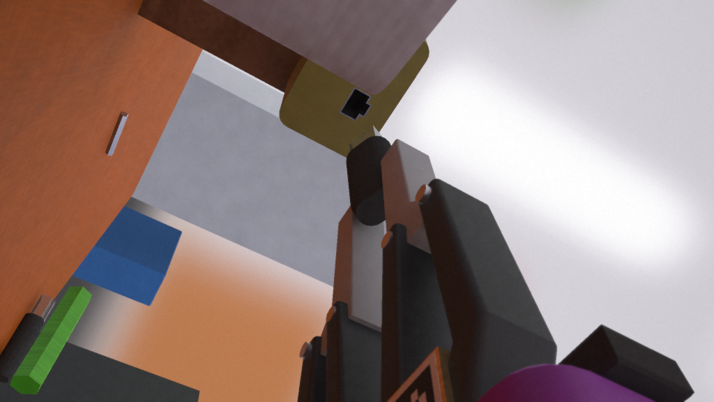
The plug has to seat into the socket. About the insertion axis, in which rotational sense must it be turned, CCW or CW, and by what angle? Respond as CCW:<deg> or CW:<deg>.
CCW:22

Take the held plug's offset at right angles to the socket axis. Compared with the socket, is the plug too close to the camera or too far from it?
Too far

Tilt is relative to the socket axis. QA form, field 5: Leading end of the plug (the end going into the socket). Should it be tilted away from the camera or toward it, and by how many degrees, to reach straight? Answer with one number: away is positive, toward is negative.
-4°

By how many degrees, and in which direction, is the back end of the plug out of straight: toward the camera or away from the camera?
4°, toward the camera

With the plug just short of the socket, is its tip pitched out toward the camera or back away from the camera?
Back away from the camera

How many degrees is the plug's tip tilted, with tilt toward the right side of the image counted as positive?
-3°

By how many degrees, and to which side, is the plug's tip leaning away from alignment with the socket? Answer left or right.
3 degrees, left

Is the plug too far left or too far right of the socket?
right
